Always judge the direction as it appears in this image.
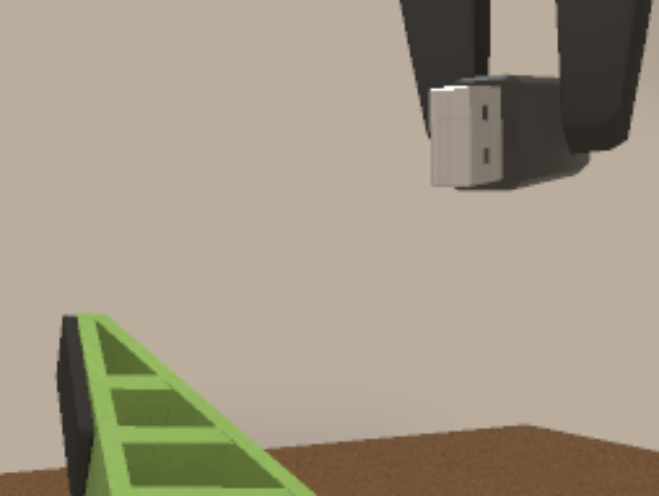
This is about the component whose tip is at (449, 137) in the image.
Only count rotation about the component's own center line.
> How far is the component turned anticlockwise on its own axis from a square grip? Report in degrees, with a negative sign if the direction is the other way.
-5
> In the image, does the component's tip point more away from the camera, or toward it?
toward
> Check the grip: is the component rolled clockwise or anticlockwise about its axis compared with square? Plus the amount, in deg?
5 degrees clockwise
